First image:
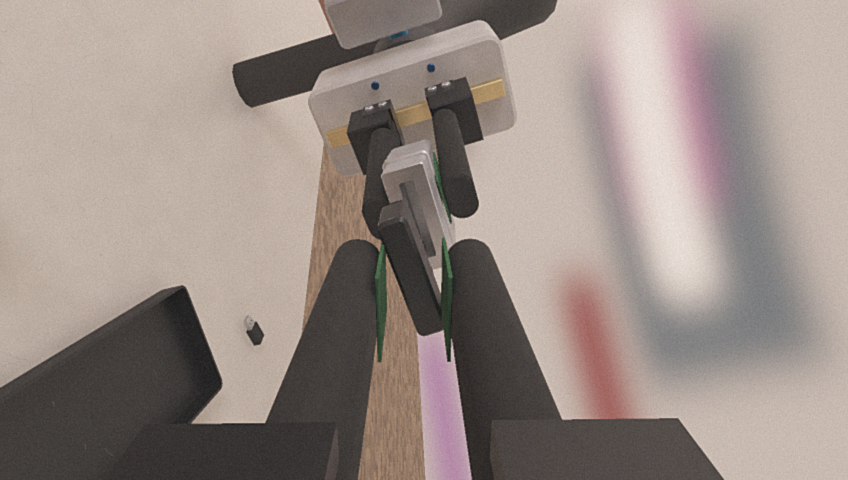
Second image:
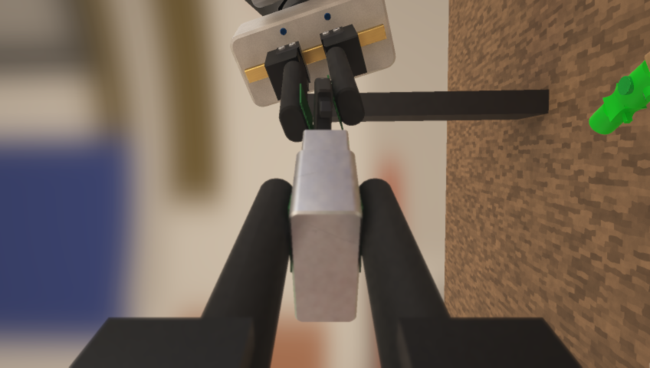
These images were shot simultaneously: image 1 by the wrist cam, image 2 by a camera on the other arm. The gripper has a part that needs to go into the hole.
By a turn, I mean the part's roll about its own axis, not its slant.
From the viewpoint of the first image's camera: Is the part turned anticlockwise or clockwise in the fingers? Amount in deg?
19 deg anticlockwise
